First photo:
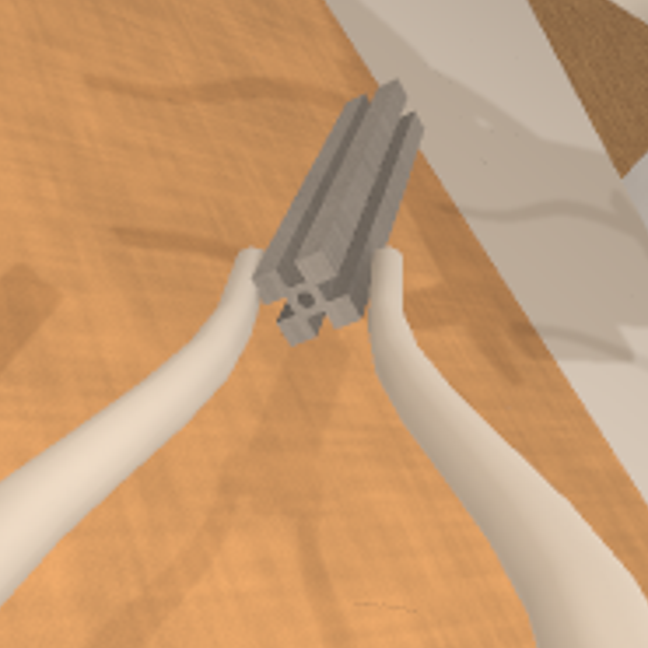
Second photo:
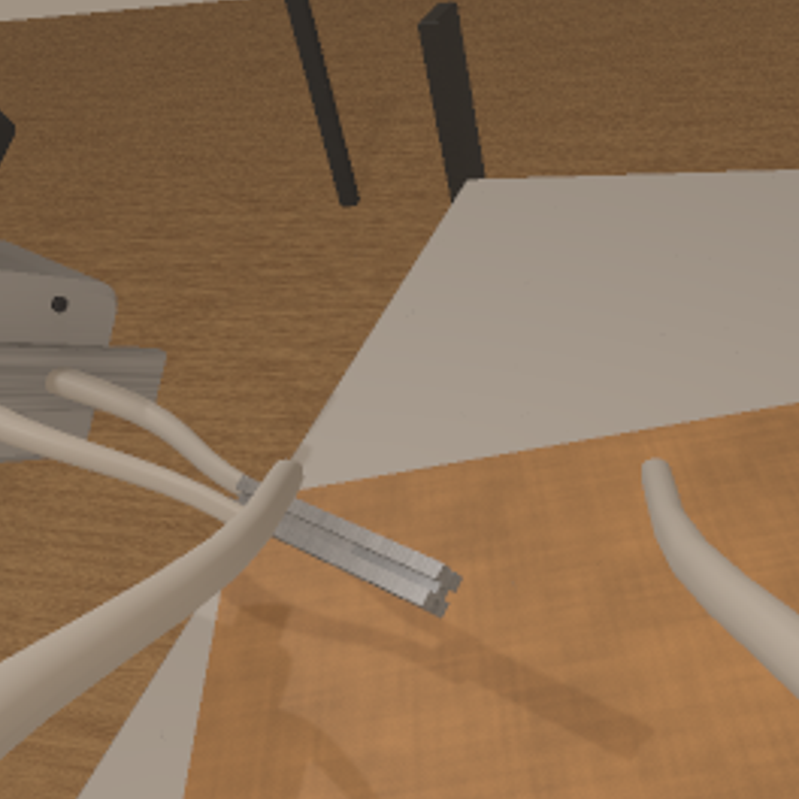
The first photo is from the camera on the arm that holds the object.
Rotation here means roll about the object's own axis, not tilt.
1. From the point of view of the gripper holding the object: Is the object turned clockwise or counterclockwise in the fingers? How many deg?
counterclockwise, 27 deg
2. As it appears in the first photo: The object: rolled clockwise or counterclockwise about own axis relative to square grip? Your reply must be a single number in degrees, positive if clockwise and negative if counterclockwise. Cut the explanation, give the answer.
-27
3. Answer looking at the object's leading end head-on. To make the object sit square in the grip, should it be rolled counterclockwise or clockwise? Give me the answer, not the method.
counterclockwise
